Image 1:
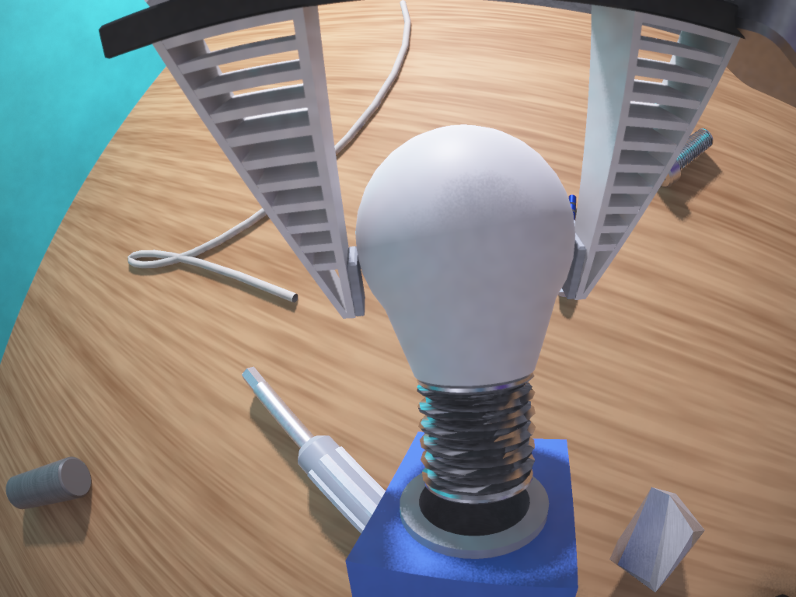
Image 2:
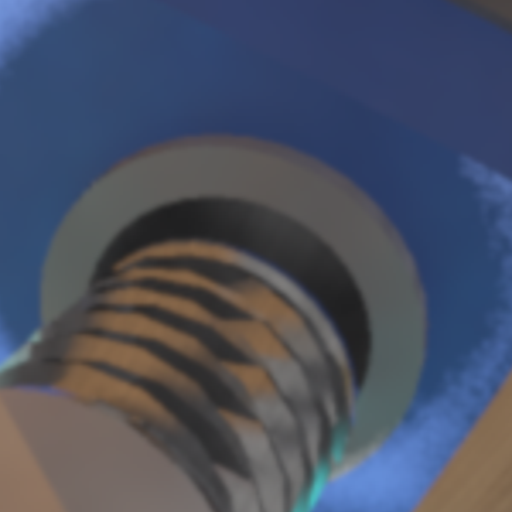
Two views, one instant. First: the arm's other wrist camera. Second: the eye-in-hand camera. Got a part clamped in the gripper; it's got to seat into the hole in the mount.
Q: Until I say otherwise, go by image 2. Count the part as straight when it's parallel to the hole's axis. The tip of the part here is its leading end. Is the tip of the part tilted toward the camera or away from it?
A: toward
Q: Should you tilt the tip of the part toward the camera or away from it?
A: away
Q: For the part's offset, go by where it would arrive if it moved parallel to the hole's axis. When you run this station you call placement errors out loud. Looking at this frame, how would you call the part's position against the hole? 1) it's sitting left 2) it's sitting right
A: 2
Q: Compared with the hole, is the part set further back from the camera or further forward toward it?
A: Further forward
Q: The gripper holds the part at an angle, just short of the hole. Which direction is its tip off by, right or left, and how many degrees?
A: Right, 8 degrees
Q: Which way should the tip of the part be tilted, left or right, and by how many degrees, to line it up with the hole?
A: Left, 8 degrees
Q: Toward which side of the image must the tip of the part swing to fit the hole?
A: Left
